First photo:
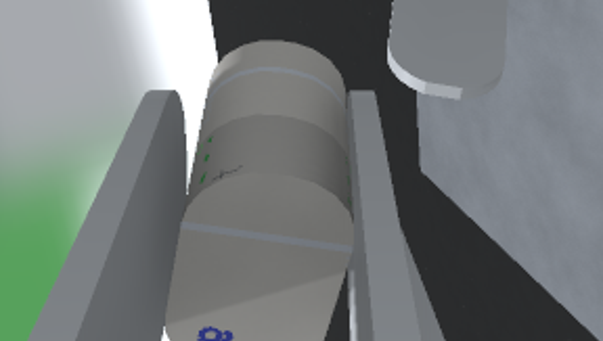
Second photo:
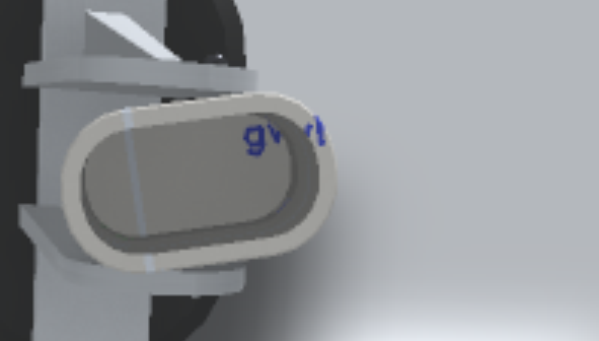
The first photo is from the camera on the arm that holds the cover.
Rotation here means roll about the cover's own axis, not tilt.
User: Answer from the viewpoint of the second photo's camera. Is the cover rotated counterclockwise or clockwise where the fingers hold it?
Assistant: Counterclockwise
